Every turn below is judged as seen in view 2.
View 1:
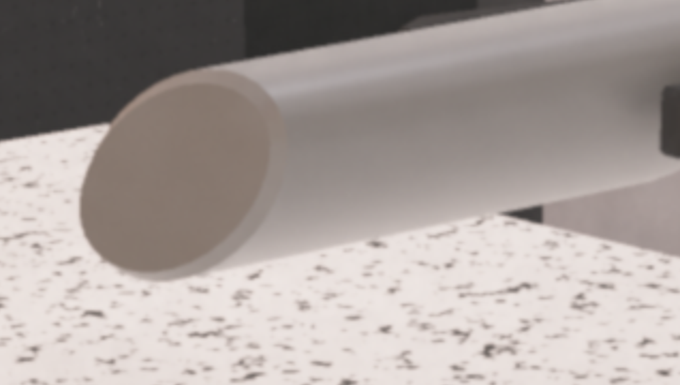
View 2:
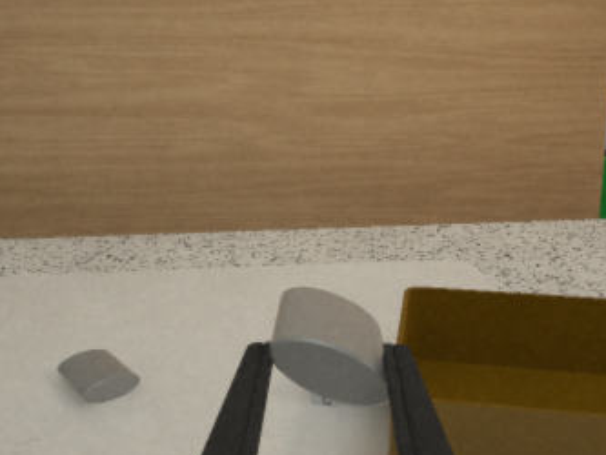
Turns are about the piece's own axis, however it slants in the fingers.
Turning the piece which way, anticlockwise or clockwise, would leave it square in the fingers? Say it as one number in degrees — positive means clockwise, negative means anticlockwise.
-23.2
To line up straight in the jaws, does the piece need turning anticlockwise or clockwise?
Anticlockwise
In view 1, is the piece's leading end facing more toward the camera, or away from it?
Toward
